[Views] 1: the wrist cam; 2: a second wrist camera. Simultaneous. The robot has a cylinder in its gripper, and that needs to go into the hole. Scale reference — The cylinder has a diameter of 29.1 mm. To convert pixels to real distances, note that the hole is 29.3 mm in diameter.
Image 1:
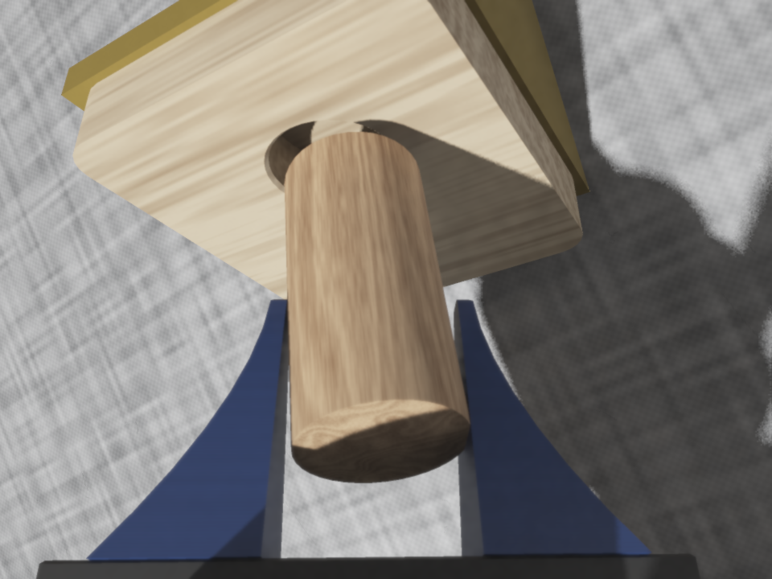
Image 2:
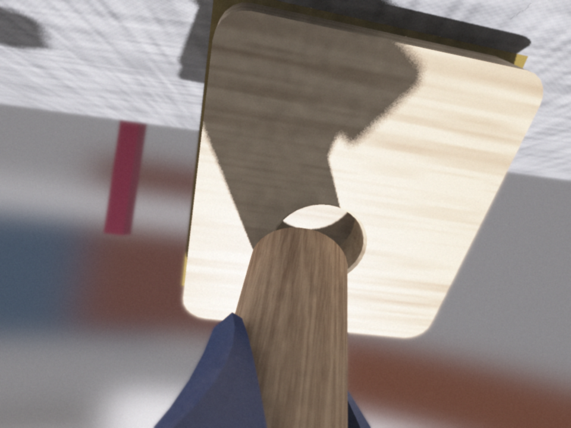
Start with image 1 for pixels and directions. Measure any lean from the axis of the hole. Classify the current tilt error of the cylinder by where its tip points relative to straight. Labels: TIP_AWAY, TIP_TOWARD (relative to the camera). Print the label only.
TIP_AWAY
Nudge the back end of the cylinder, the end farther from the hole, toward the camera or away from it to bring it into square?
Away from it
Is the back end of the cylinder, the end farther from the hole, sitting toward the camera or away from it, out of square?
Toward the camera
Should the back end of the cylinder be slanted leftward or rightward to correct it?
It should be slanted leftward.
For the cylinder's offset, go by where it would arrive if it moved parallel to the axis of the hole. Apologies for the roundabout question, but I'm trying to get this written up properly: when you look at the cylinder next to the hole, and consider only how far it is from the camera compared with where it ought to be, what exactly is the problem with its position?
It's too close to the camera
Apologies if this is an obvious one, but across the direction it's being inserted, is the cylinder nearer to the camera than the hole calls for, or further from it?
nearer
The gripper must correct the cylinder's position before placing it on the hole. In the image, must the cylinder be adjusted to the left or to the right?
To the left
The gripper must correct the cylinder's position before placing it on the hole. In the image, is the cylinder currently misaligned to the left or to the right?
To the right
